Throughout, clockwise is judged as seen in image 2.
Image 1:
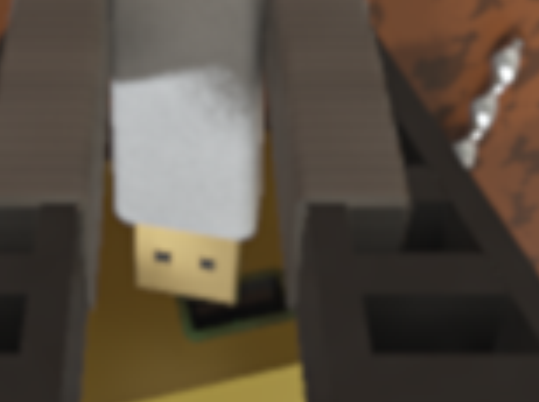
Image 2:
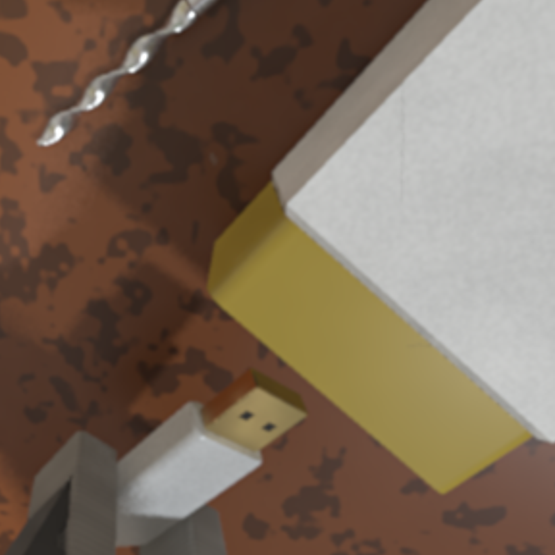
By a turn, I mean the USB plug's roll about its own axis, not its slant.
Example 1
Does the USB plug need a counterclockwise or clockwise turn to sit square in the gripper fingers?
clockwise

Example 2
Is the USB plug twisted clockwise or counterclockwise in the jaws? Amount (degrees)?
11.2 degrees counterclockwise

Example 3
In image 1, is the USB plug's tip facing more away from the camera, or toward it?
away
